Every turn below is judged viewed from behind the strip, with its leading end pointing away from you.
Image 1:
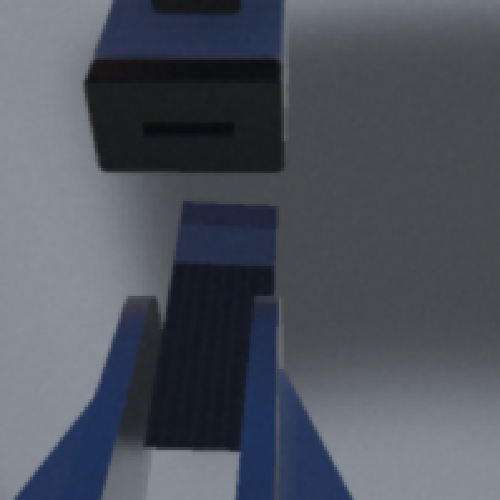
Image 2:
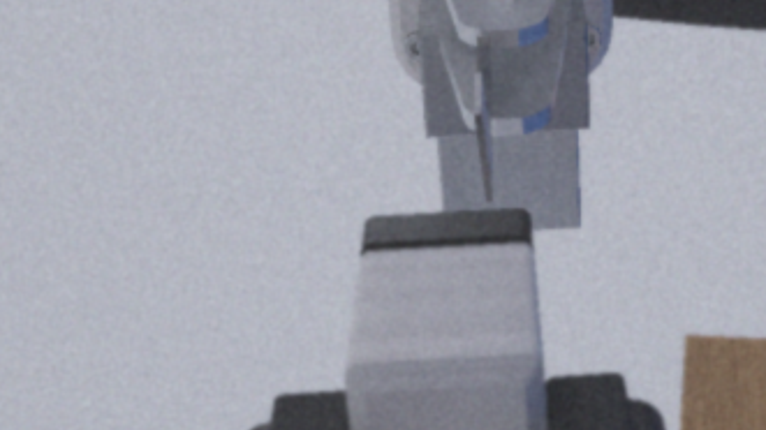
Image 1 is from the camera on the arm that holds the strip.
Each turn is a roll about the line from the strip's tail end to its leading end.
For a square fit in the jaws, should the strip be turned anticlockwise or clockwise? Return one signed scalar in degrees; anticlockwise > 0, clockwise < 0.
4
